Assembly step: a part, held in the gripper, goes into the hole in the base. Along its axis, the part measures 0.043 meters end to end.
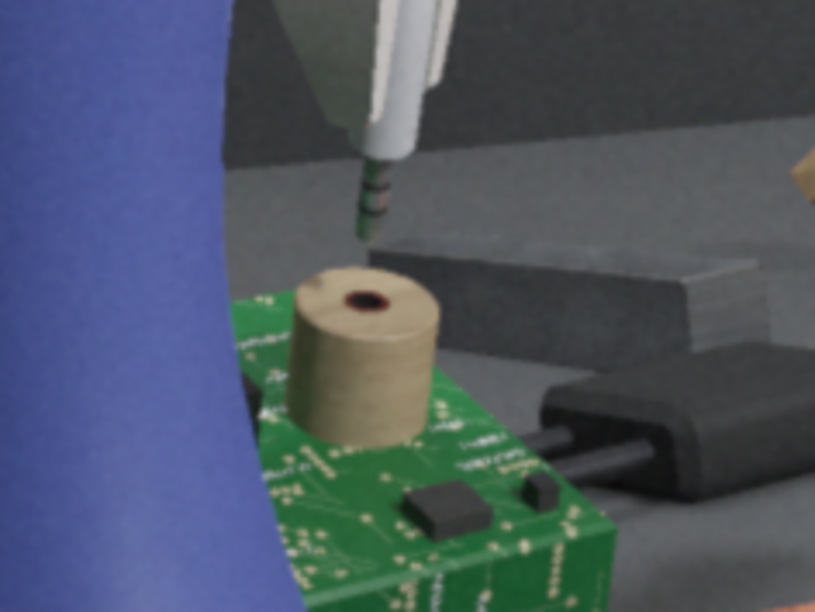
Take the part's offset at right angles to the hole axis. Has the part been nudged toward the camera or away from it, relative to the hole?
Toward it
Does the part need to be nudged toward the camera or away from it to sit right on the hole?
Away from it
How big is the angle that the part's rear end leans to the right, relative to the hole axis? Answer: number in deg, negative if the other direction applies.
2
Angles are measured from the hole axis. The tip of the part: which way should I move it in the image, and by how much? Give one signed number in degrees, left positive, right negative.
-2°
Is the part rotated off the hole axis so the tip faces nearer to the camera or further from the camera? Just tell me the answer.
further
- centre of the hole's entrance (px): (366, 301)
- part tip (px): (367, 237)
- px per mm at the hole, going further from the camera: 3.9
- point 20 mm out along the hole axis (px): (382, 154)
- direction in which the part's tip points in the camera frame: [-0.11, 0.91, 0.39]
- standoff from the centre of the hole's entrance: 9.8 mm
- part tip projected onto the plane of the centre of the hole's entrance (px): (359, 309)
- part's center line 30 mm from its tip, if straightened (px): (391, 10)
